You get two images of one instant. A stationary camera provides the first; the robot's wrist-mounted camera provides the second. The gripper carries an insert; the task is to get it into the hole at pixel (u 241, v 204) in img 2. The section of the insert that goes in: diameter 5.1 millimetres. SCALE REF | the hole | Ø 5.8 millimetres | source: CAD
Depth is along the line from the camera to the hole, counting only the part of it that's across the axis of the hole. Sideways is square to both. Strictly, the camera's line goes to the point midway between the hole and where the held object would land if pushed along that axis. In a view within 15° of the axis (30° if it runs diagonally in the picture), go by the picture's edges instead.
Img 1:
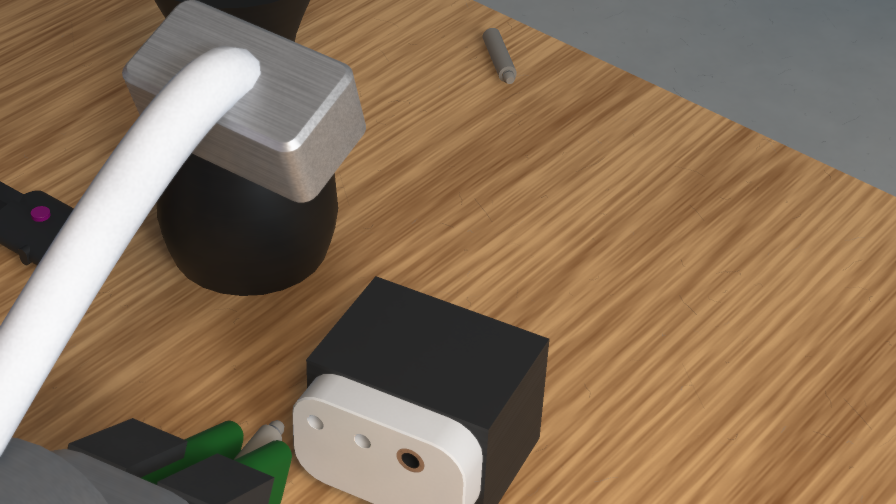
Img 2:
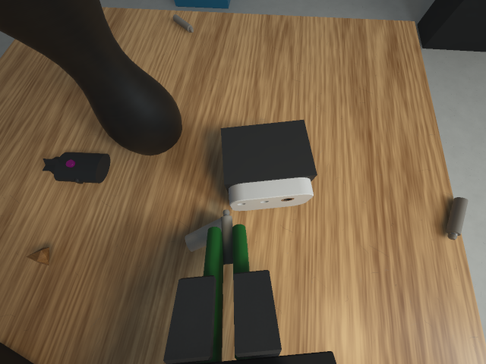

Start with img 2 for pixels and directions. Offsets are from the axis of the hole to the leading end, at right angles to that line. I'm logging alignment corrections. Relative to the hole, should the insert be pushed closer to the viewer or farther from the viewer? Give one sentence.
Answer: It should be pushed closer to the viewer.
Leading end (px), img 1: [279, 424]
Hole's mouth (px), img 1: [315, 422]
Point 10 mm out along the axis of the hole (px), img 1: [298, 443]
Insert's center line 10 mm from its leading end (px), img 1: [262, 444]
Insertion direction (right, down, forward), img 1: [0.45, -0.57, 0.69]
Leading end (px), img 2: [226, 210]
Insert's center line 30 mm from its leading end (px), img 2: [228, 252]
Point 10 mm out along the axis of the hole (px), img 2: [242, 218]
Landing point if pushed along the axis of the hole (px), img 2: [225, 207]
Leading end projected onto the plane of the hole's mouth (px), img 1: [282, 420]
